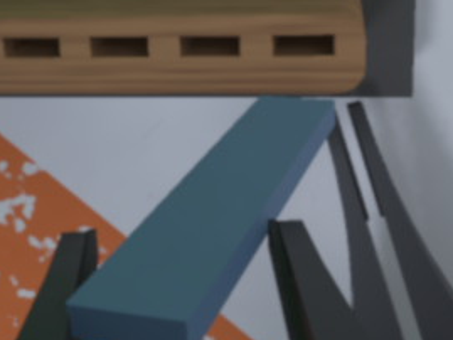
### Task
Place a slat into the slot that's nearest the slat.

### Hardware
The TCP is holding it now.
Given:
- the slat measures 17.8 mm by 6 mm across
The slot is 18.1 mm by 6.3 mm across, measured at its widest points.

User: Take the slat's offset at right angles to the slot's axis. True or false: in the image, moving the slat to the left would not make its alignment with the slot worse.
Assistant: True

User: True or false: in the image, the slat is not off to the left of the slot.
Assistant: True

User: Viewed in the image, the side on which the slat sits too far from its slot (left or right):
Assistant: Right

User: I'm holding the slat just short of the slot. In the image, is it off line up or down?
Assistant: down

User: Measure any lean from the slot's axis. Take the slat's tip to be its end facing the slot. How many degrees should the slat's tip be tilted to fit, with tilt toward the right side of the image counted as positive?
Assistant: -11°

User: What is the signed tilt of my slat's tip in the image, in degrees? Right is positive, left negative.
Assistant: 11°
